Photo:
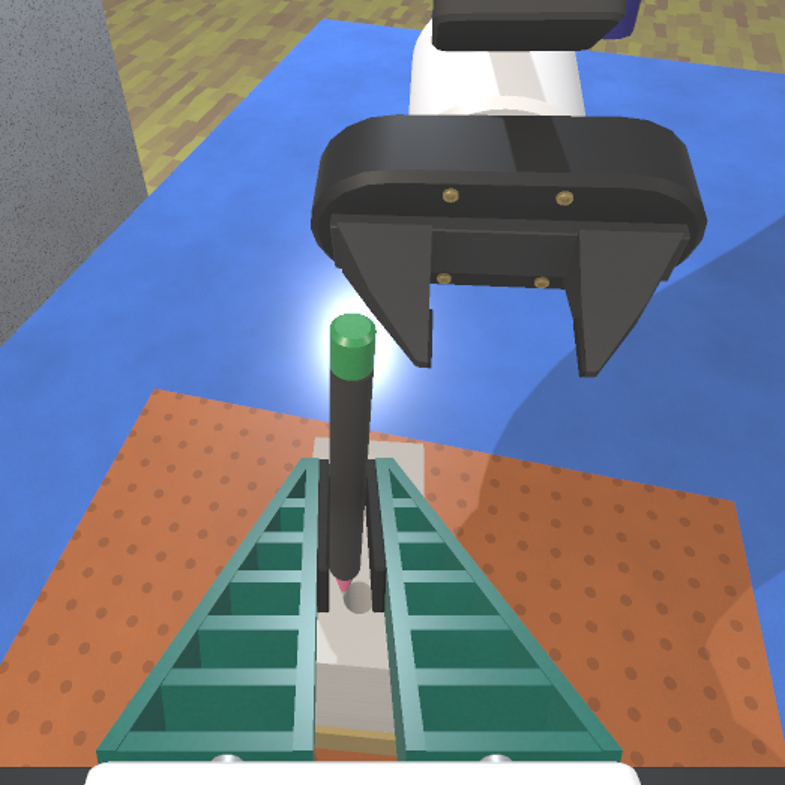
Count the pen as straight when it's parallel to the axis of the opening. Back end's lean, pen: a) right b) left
a
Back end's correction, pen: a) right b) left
b
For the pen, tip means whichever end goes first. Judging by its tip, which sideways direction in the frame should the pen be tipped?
Right
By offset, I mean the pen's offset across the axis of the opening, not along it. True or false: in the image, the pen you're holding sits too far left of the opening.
True
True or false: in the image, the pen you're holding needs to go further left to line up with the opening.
False
